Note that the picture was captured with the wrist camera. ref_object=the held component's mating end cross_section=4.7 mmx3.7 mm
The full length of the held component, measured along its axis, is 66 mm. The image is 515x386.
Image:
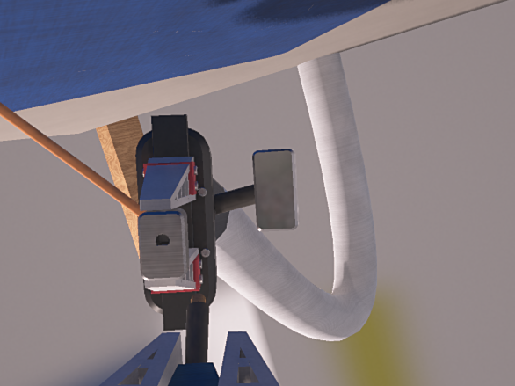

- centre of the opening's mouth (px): (162, 240)
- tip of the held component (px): (198, 299)
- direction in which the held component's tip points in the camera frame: [-0.10, -0.15, 0.98]
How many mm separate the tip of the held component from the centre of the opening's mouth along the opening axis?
Unclear when looking along the axis: probably 13 to 33 mm. A look from the side would help.
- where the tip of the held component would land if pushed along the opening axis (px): (201, 281)
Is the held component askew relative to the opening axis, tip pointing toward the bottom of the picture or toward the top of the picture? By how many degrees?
up, 3°
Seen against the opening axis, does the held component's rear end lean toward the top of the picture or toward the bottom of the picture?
down
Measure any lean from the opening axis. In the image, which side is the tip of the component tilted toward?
Left
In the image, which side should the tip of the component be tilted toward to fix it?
Right
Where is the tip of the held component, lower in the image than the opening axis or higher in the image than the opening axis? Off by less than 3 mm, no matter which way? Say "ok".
lower
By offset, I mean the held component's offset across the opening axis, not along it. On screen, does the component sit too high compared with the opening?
No
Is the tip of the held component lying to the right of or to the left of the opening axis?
right
